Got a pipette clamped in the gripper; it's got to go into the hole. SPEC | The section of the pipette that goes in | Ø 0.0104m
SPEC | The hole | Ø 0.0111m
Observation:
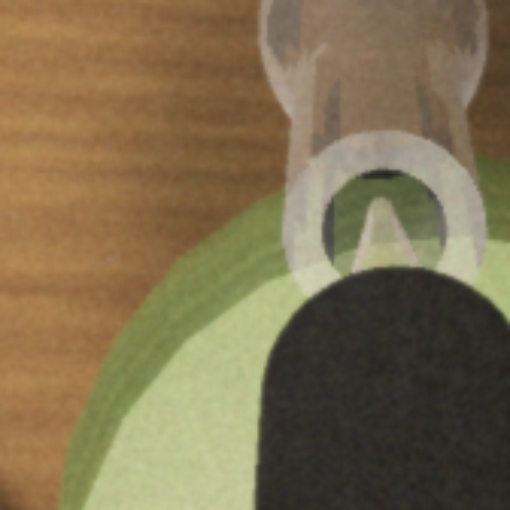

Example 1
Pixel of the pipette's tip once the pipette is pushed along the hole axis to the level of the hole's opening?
[380, 189]

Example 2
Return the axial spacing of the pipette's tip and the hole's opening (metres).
0.0038 m

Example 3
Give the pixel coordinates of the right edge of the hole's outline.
[447, 228]

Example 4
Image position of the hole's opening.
[384, 231]

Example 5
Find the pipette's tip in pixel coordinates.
[381, 209]

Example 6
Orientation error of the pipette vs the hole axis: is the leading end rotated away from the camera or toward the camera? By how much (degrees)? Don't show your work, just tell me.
Toward, 1°

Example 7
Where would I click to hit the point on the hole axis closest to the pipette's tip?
[385, 253]

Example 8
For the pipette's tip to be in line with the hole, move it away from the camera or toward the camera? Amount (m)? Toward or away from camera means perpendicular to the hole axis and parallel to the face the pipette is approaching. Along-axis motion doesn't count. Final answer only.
Away, 0.0038 m

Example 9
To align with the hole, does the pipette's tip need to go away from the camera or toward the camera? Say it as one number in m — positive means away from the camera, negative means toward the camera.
0.0038

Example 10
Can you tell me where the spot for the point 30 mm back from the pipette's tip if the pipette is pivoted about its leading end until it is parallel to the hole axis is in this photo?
[392, 426]
